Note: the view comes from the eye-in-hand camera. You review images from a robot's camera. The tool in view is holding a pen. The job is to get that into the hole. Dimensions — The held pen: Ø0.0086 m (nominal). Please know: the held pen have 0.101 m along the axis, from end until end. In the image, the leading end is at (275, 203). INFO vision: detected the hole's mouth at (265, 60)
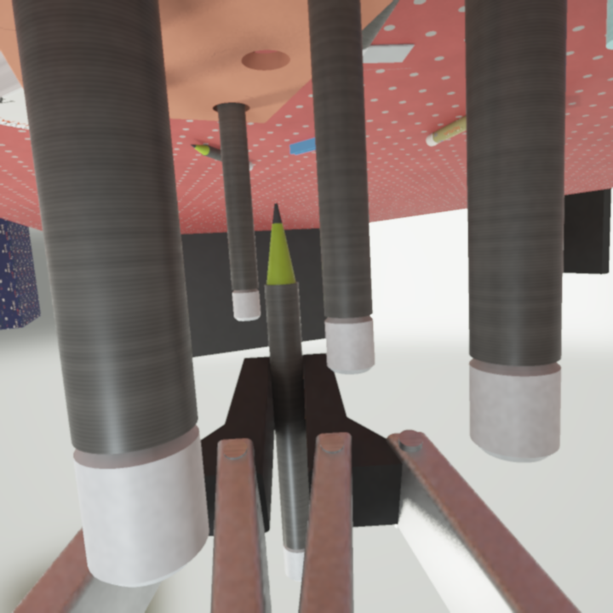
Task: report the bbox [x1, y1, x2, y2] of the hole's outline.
[241, 49, 290, 70]
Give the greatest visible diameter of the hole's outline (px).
49 px
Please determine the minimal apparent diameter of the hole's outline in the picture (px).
20 px
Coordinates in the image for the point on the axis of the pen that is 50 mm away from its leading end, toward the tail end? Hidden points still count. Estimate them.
(288, 397)
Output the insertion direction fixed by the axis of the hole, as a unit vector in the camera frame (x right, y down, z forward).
[-0.06, -0.99, -0.13]
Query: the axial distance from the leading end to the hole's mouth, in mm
33 mm
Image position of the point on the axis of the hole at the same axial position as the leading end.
(275, 202)
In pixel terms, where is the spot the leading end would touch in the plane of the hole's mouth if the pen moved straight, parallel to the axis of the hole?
(266, 63)
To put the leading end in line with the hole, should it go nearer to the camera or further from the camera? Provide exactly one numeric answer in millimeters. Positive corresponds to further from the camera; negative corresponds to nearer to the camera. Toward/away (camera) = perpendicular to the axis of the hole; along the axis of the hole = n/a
-1
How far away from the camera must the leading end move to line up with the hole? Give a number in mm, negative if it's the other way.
-1
